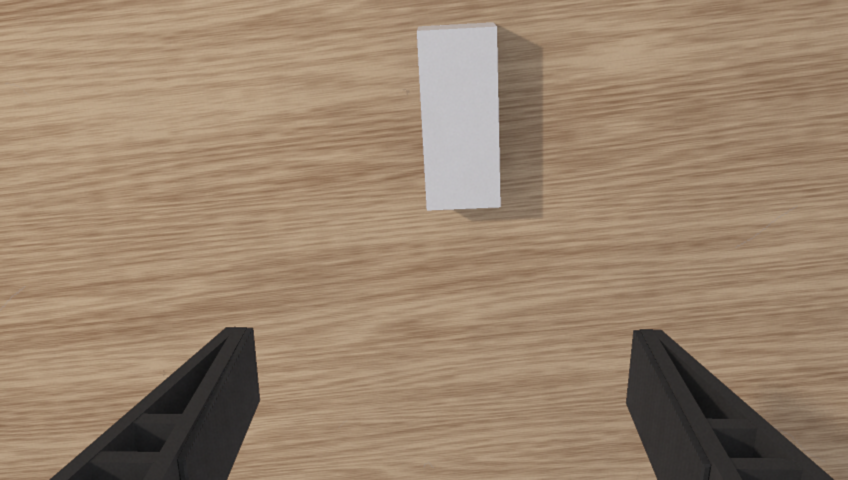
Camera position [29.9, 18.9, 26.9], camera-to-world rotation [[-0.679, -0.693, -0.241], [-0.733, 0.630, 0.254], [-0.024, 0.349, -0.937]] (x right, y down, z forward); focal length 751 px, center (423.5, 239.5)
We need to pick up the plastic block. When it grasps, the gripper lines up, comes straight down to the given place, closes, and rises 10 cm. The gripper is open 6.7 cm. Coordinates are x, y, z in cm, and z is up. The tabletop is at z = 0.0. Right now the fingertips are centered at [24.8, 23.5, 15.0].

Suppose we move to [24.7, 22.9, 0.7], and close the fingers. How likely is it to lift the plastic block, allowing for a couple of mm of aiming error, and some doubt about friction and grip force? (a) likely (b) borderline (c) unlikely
a

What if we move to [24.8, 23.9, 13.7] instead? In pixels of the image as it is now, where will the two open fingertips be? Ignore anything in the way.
[258, 343] and [597, 346]
